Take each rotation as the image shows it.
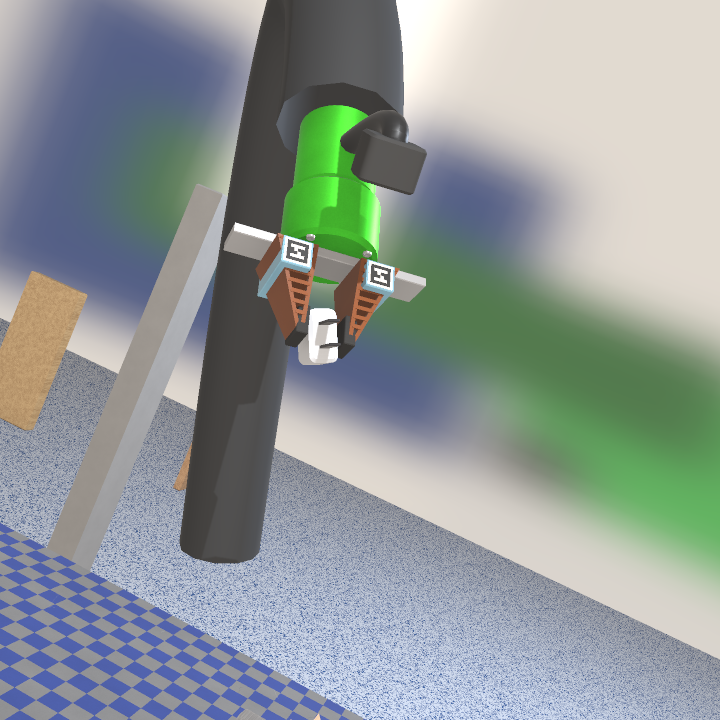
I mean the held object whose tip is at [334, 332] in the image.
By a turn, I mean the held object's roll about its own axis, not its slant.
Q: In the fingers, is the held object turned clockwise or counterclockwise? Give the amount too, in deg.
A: 14° counterclockwise
